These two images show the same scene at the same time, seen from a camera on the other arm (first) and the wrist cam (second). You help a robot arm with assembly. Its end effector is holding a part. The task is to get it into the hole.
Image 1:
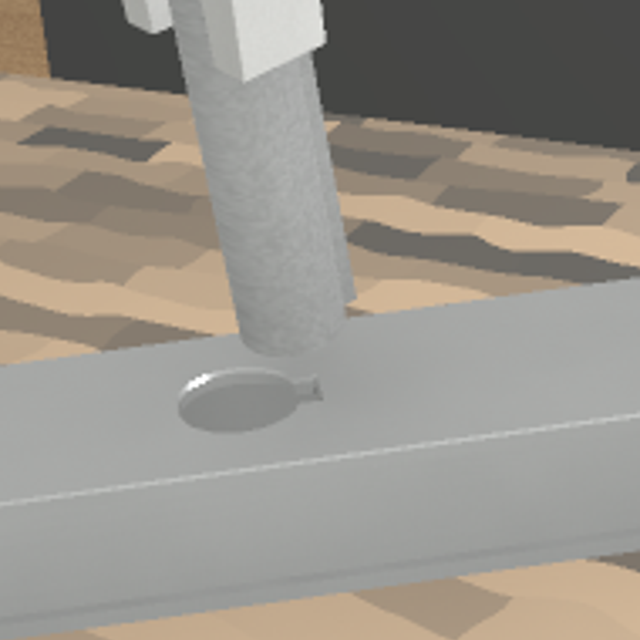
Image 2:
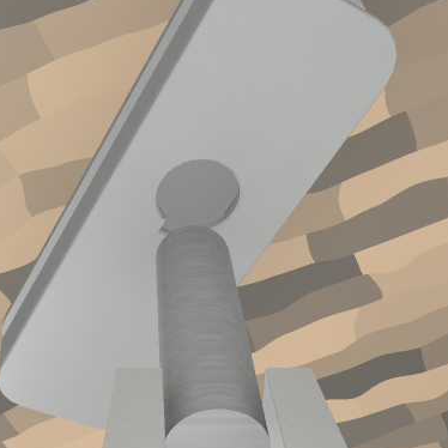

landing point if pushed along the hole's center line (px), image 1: [299, 382]

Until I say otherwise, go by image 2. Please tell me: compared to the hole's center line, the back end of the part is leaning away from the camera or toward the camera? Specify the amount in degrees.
toward, 8°
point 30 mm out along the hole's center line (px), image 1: [216, 221]
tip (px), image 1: [292, 324]
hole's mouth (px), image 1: [238, 398]
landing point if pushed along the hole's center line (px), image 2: [187, 233]
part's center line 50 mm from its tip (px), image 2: [210, 402]
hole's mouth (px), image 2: [199, 197]
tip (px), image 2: [192, 258]
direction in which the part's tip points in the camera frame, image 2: [0.00, -0.45, 0.89]

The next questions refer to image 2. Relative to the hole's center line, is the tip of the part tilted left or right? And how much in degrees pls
right, 2°

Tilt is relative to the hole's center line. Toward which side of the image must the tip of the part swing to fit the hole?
Left
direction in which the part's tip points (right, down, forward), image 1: [0.19, 0.91, 0.36]
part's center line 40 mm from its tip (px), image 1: [247, 100]

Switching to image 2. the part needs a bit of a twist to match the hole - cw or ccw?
cw

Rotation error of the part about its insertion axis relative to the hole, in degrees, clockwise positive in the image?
-28
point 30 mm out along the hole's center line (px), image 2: [220, 277]

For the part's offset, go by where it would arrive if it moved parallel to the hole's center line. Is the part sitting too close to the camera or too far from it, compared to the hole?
Too far

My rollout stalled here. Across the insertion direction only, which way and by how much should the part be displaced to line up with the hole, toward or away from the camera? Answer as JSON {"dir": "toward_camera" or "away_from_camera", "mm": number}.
{"dir": "toward_camera", "mm": 9}

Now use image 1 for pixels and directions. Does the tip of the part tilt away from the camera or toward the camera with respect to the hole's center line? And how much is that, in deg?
away, 8°

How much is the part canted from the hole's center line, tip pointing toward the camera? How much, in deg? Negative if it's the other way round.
-8
